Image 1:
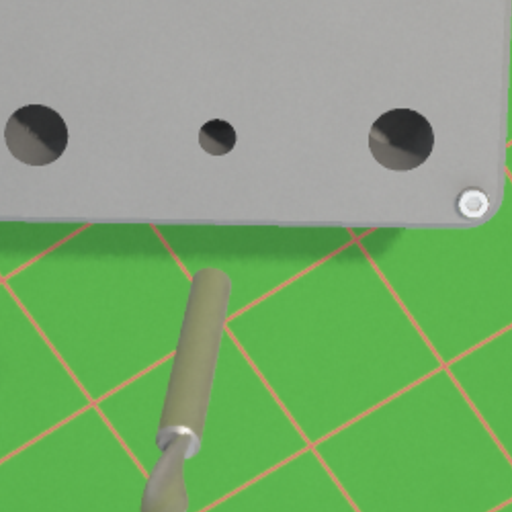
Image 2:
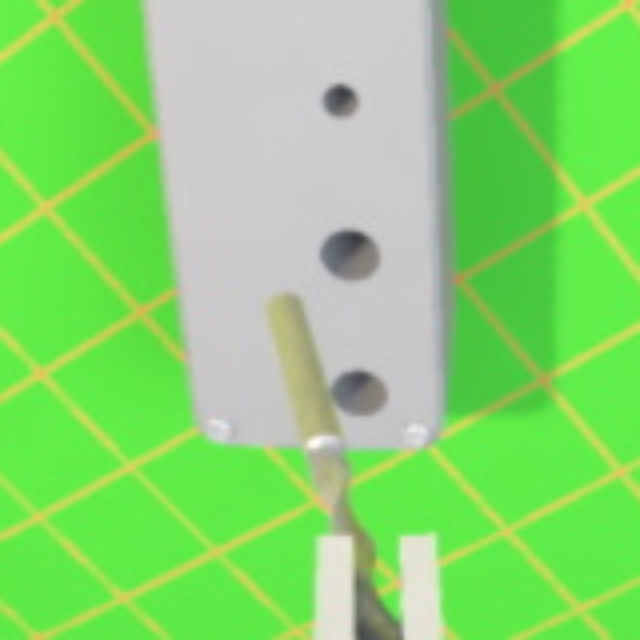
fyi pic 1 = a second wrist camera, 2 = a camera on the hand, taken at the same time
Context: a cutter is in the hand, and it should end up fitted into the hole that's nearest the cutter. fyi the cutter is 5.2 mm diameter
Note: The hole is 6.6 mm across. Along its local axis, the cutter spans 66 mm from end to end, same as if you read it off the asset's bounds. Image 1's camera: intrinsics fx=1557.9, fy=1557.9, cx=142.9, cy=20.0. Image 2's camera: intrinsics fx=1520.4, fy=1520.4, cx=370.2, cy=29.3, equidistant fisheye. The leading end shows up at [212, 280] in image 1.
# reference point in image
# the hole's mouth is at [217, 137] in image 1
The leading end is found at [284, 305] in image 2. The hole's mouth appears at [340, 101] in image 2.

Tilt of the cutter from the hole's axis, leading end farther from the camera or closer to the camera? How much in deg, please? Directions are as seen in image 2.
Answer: Closer, 1°
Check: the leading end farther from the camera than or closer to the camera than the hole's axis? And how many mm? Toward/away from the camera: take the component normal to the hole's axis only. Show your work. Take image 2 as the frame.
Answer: Image 2: leading end at [284, 305], hole at [340, 101]
Image 1: leading end at [212, 280], hole at [217, 137]
Let g be the gap along the axis, d the offset away from image 2's camera, and s the offset to the right in image 2
s ≈ -0.2 mm
In image 2 it looks 28.8 mm out along the axis: 0.44 g + 0.9 d = 28.8
In image 1 it looks 0.8 mm across the axis (right is positive): -0.97 d - 0.22 s = 0.8
Solving: g = 67.0 mm, d = -0.8 mm
Answer: Closer, 0.8 mm
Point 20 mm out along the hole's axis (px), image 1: [214, 172]
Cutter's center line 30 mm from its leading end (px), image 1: [176, 447]
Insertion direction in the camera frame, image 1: [0.07, -0.20, 0.98]
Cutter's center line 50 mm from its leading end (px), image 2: [362, 576]
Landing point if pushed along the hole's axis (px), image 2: [340, 97]
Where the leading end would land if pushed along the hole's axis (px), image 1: [221, 137]
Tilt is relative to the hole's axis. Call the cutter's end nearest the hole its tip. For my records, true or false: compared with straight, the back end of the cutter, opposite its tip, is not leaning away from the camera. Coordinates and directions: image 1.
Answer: False
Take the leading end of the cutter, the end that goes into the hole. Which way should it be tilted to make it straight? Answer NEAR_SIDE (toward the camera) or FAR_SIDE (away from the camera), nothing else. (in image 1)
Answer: FAR_SIDE
